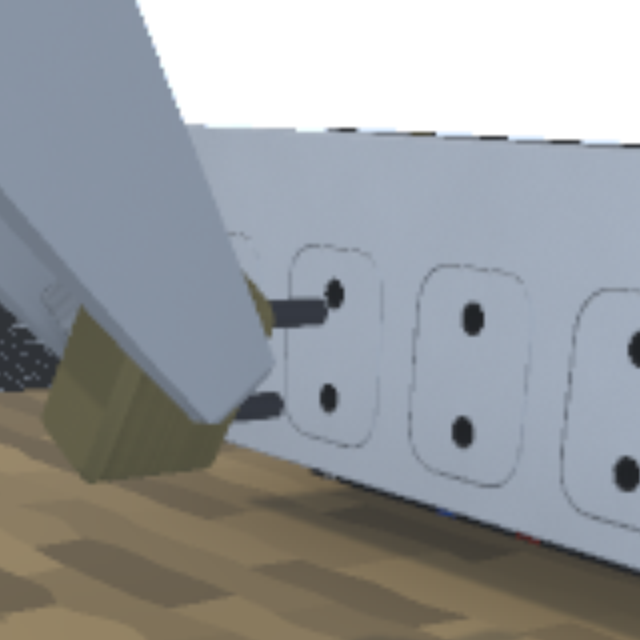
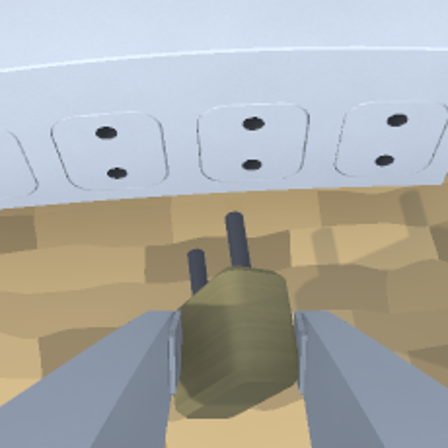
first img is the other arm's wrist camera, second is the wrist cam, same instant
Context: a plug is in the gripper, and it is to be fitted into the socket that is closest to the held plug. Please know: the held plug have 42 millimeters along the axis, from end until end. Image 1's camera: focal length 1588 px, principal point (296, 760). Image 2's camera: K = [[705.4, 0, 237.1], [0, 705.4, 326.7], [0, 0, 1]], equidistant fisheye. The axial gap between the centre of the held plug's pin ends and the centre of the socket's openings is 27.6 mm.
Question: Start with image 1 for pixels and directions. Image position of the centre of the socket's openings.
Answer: (467, 376)

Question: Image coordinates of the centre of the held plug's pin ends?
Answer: (298, 359)

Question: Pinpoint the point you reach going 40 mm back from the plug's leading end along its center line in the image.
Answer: (97, 374)

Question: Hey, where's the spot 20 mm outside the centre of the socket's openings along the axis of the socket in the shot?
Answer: (377, 383)

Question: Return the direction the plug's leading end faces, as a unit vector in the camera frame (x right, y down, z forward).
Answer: [0.75, -0.21, 0.63]

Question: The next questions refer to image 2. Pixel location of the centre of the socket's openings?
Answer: (252, 145)

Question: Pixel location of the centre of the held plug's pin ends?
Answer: (213, 234)

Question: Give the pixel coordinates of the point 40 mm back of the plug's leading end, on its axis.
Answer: (235, 393)

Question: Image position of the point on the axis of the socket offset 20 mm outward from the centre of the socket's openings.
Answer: (258, 210)

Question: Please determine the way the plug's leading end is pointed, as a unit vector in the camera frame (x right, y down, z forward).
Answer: [-0.13, -0.93, 0.35]

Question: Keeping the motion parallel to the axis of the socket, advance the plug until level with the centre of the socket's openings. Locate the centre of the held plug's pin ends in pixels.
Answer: (209, 141)

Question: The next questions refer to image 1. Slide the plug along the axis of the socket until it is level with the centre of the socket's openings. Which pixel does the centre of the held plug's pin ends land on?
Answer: (424, 351)

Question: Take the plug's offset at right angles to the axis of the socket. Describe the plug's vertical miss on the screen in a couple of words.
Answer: Too far up

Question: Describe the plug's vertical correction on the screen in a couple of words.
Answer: Move it down

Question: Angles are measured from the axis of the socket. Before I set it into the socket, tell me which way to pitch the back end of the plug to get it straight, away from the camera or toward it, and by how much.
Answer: Away from the camera by 4.1°

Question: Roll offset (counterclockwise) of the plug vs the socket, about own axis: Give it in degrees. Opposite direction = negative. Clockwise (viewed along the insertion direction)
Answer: -30.9

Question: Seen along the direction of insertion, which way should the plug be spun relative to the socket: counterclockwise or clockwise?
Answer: It should be spun counterclockwise.

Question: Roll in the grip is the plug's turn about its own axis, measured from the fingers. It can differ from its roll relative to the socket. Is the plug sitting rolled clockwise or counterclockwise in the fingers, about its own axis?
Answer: clockwise

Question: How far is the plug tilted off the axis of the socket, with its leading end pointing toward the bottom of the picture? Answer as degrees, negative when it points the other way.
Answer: -0.6

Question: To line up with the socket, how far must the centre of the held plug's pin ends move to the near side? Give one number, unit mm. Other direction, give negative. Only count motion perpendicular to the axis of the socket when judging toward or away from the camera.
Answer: 10.8

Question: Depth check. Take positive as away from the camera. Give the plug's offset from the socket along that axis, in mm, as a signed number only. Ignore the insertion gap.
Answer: +10.8

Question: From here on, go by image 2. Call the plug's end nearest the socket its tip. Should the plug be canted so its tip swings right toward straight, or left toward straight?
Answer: Right
